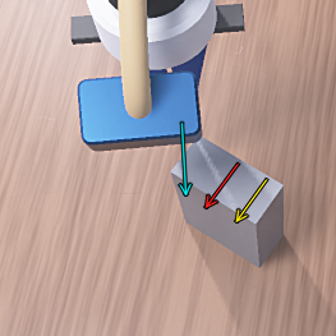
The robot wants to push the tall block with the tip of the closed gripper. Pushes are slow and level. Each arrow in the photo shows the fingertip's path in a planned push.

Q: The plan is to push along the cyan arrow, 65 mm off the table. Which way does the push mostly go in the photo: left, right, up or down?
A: down

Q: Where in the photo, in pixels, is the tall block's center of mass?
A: (230, 205)

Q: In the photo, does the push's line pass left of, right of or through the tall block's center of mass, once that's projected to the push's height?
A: Left of it

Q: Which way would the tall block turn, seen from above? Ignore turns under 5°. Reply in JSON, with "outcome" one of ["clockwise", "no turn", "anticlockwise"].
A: {"outcome": "anticlockwise"}
